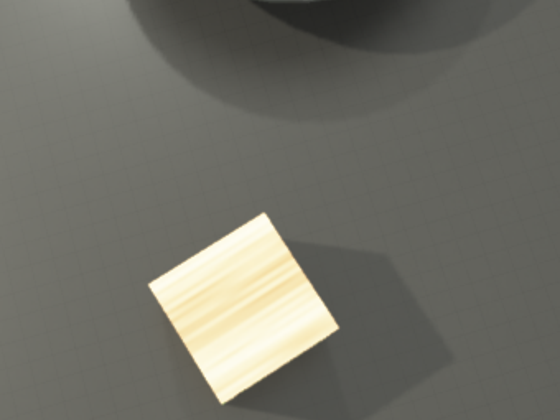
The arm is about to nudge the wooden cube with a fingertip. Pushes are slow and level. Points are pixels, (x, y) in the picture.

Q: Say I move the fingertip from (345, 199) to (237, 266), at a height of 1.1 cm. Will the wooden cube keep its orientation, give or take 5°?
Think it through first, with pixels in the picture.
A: In the picture, it goes mostly left.
The center of mass is at (242, 312).
The push's line passes above the center of mass.
Pushing left, above the center of mass, turns it counterclockwise.
Answer: No
